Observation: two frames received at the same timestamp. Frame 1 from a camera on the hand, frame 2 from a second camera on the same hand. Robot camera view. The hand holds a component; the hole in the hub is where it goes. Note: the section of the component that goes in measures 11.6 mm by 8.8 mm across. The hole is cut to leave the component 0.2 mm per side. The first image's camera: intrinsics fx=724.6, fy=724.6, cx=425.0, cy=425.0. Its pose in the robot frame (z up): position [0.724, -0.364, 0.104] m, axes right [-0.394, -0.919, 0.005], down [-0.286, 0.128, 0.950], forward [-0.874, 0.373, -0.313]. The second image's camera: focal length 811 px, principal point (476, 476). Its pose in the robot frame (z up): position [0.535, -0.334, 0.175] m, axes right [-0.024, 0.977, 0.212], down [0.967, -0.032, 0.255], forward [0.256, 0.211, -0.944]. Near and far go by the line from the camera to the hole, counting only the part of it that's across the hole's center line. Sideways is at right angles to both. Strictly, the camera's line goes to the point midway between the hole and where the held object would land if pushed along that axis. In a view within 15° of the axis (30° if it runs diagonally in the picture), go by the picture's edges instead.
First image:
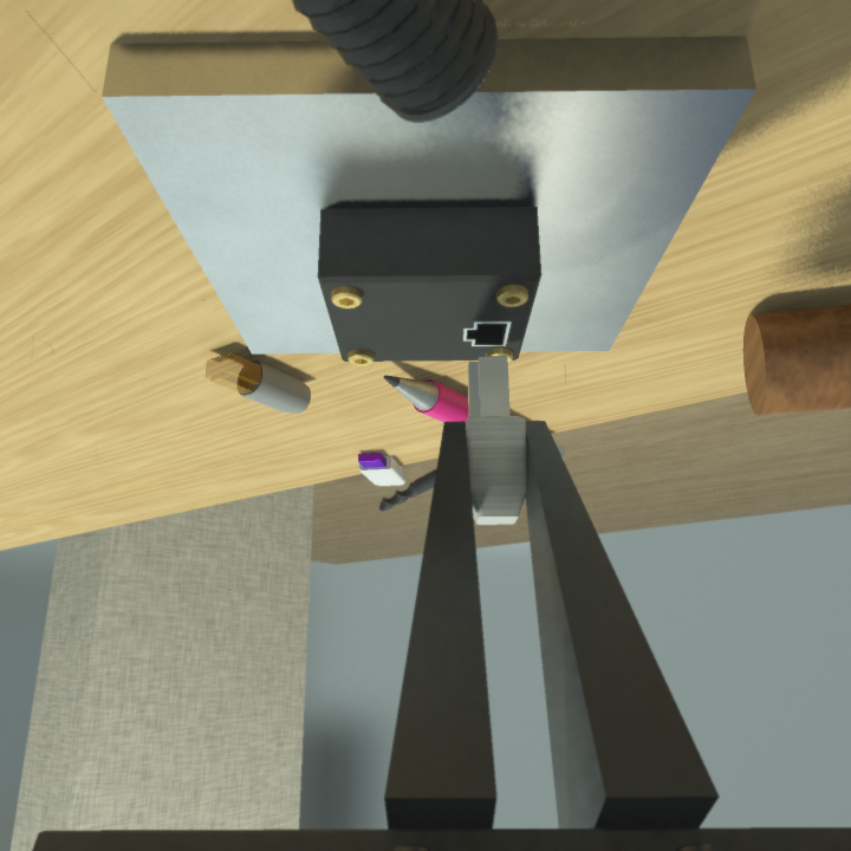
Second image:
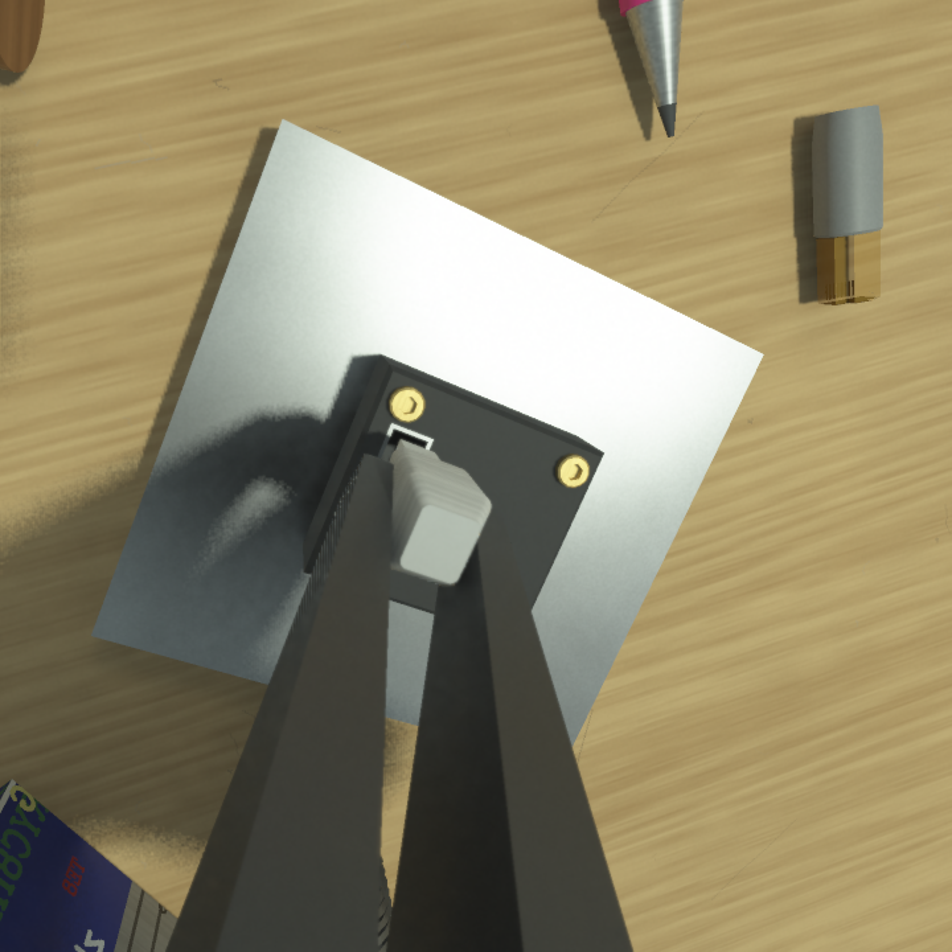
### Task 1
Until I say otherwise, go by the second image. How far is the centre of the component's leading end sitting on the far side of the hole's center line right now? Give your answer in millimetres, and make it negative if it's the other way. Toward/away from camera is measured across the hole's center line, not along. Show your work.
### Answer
The second image: tip at (404, 475), hole at (398, 464)
The first image: tip at (491, 365), hole at (490, 334)
Let g be the gap along the axis, d the offset away from the second image's camera, and s the offset to the right in the second image
s ≈ 0.1 mm
In the second image it looks 2.2 mm out along the axis: 0.27 g + 0.96 d = 2.2
In the first image it looks 7.3 mm out along the axis: 0.9 g - 0.31 d + 0.29 s = 7.3
Solving: g = 8.1 mm, d = 0.0 mm
Answer: 0.0
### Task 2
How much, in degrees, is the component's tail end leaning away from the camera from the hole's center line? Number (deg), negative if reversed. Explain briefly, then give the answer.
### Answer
If it were straight, the component would be seen about 17° from end-on
It's seen about 17° from end-on
Its tail end leans 17 - 17 = 0°
Answer: 0
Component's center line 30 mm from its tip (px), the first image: (495, 489)
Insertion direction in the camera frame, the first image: [-0.01, -0.95, 0.31]
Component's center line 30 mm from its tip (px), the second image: (432, 528)
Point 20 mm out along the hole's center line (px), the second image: (413, 493)
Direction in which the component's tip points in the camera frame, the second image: [-0.21, -0.25, 0.94]
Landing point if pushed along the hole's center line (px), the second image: (399, 464)
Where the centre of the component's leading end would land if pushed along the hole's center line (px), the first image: (490, 334)
